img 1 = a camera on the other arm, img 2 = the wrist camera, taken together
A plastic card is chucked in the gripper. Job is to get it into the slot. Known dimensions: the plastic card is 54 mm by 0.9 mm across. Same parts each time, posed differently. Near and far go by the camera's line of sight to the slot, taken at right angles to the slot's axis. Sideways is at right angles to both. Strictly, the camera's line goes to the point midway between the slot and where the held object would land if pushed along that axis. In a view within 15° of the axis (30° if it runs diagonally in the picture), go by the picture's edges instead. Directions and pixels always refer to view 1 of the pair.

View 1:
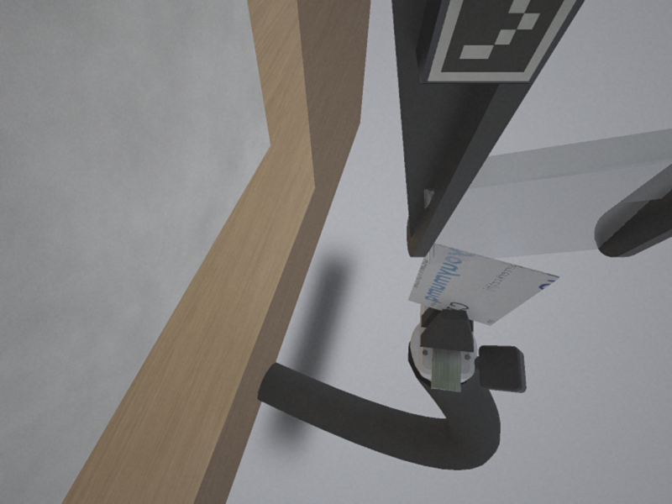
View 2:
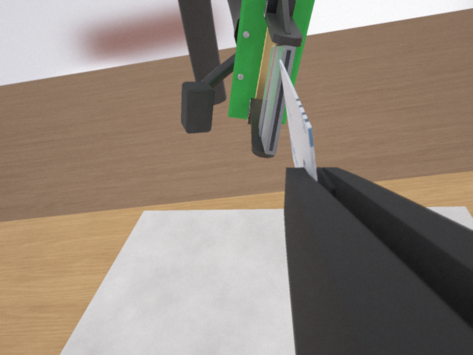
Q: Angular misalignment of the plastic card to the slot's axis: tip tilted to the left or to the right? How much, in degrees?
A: Right, 8°
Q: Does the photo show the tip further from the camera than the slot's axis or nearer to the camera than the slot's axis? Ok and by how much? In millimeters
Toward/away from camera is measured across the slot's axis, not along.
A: Further, 1.0 mm
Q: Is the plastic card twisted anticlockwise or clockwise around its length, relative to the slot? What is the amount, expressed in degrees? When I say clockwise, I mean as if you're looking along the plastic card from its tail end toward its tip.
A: Anticlockwise, 20°
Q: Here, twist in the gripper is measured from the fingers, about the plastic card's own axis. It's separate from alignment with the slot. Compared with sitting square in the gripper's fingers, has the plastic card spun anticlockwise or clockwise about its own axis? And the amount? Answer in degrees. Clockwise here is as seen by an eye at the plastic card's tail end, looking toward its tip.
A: Anticlockwise, 12°
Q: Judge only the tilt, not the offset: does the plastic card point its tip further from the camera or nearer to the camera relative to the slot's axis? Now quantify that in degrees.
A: Further, 6°

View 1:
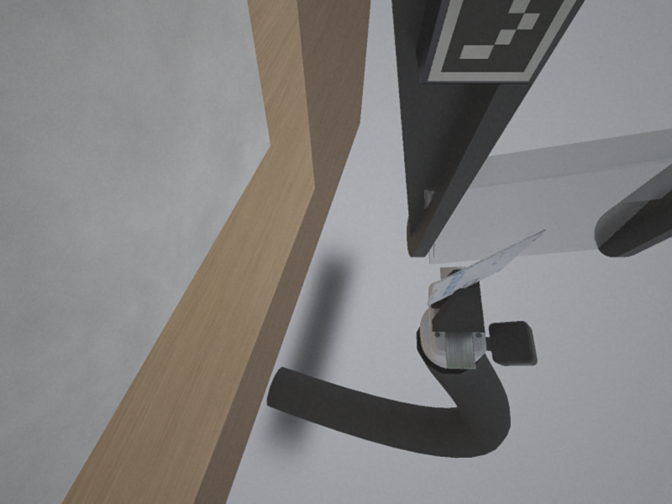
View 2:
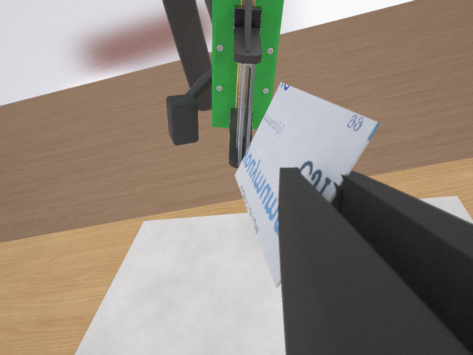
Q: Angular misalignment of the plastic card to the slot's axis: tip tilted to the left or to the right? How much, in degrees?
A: Right, 6°
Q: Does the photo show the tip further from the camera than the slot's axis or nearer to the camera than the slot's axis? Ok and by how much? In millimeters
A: Further, 3.5 mm
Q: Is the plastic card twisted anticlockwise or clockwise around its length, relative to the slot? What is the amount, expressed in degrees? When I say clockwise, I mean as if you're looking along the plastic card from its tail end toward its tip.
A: Clockwise, 22°
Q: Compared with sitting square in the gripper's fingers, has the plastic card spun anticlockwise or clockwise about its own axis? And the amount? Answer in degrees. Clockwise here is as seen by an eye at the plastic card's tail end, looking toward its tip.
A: Clockwise, 26°
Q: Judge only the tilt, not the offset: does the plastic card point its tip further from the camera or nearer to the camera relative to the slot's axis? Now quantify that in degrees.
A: Nearer, 7°

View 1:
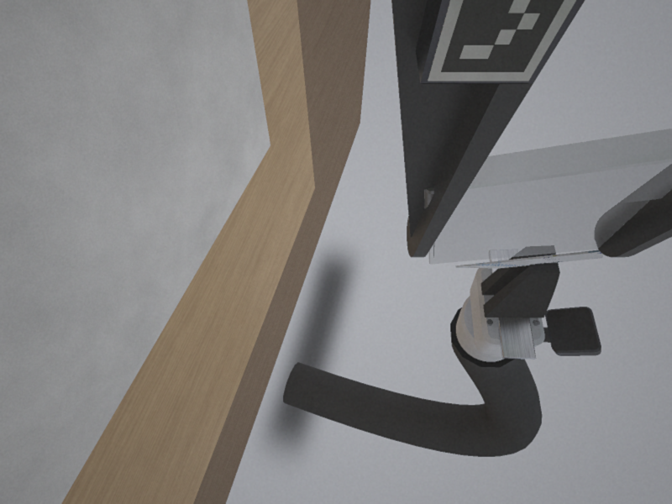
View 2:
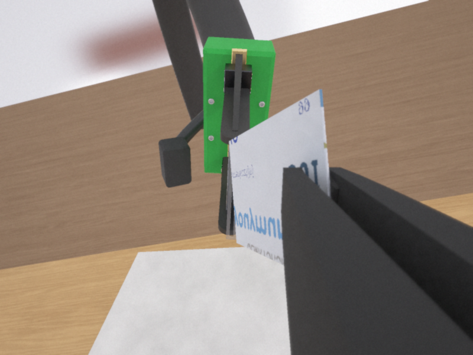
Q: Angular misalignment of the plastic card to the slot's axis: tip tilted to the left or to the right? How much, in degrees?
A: Left, 10°
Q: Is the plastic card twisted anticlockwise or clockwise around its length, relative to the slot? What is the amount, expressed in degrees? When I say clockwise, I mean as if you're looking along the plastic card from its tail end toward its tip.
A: Anticlockwise, 4°
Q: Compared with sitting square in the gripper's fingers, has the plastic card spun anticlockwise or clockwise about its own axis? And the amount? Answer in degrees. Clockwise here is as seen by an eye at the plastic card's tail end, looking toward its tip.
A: Anticlockwise, 4°
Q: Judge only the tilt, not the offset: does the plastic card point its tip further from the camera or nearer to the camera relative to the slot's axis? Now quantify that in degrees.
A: Nearer, 29°

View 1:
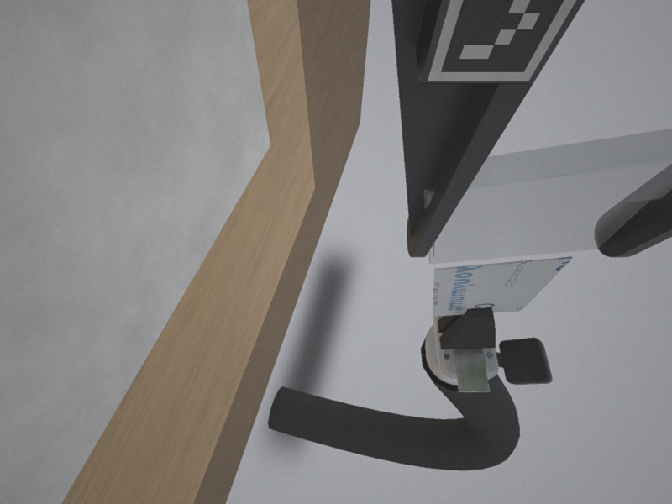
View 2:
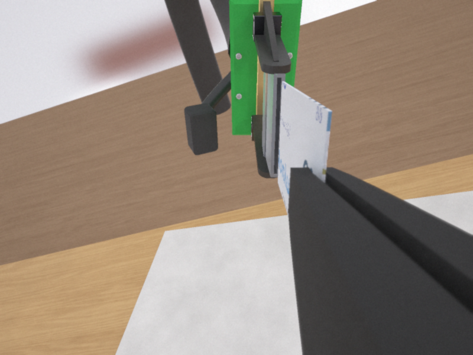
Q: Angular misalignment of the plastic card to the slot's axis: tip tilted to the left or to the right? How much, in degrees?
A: 0°
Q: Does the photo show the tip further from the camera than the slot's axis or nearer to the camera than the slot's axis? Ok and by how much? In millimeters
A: 0.0 mm
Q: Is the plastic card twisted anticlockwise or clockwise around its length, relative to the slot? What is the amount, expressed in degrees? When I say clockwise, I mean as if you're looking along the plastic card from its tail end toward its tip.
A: 0°
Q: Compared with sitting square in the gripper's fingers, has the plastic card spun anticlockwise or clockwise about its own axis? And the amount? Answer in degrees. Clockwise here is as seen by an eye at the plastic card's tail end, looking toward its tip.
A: 0°
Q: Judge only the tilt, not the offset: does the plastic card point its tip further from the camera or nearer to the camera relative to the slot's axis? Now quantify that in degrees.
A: 0°
